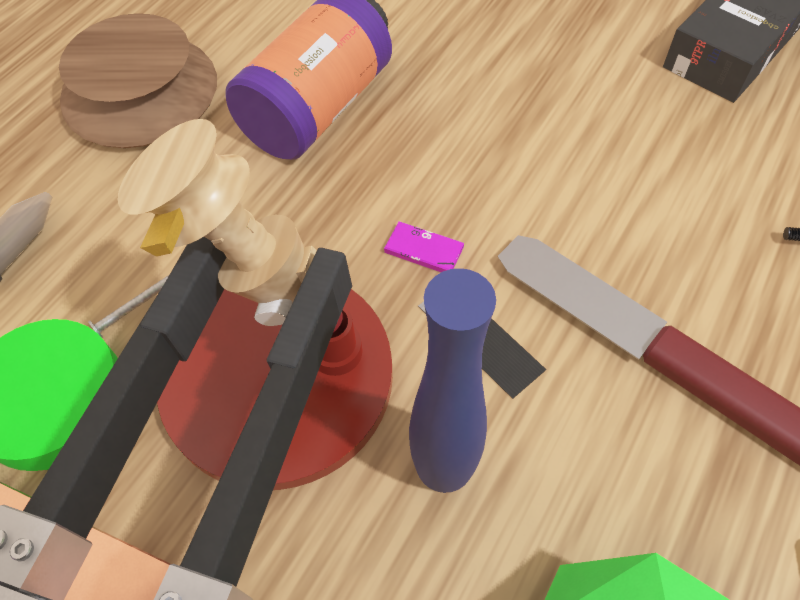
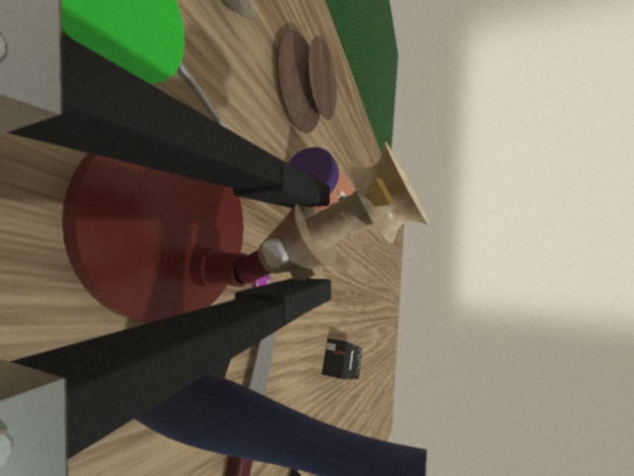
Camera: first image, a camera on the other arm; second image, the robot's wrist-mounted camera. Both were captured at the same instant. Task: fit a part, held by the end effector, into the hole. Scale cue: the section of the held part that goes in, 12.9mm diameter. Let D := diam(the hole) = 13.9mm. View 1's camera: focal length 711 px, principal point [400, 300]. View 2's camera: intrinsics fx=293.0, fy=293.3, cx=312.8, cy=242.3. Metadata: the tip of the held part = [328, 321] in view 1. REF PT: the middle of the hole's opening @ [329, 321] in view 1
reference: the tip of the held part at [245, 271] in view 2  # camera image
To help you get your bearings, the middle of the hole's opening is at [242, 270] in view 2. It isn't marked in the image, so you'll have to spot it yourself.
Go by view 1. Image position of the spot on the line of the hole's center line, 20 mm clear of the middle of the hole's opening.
[323, 293]
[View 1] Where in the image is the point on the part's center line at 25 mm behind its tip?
[288, 283]
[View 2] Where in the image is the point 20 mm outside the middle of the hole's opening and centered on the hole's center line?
[276, 273]
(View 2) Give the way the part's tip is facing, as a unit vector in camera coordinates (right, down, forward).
[-0.81, 0.43, 0.40]
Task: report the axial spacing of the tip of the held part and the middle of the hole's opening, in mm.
3
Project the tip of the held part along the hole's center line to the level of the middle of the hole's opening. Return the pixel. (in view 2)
[240, 271]
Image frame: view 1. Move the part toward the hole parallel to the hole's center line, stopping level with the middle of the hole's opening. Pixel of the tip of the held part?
[329, 325]
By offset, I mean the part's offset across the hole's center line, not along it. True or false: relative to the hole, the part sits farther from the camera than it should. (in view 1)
False
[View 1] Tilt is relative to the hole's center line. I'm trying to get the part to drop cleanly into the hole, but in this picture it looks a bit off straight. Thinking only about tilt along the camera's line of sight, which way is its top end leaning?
Away from the camera
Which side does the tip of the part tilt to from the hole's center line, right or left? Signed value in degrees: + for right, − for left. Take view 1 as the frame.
+24
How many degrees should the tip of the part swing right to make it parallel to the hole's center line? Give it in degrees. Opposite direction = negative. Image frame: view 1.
-24
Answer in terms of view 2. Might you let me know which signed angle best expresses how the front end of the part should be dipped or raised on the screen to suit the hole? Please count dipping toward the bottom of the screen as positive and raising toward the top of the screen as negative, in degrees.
-26°
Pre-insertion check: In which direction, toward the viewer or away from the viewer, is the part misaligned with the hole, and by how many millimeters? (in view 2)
Toward the viewer, 1 mm
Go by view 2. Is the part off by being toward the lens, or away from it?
Toward the lens, 1 mm.
